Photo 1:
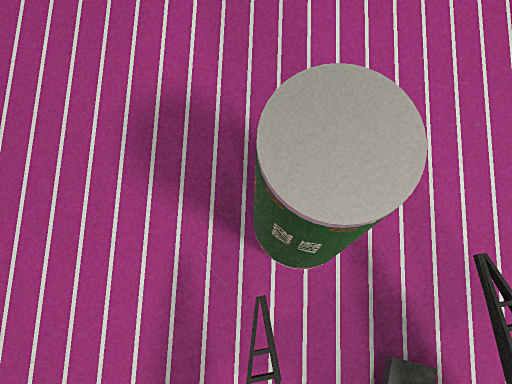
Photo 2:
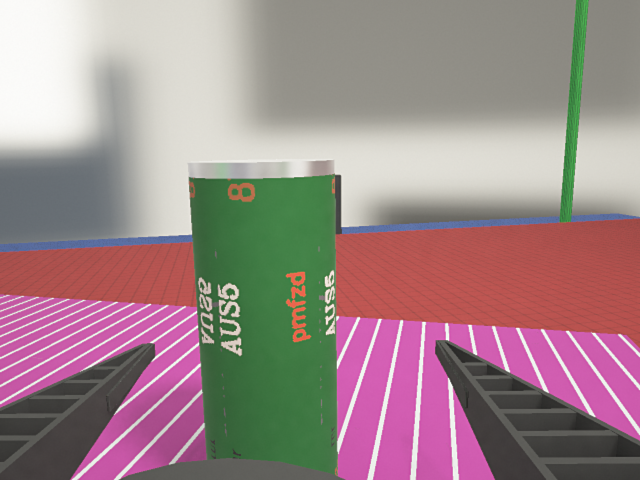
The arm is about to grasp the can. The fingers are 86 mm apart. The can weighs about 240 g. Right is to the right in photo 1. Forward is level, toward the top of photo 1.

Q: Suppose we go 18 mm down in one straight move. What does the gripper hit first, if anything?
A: Nothing
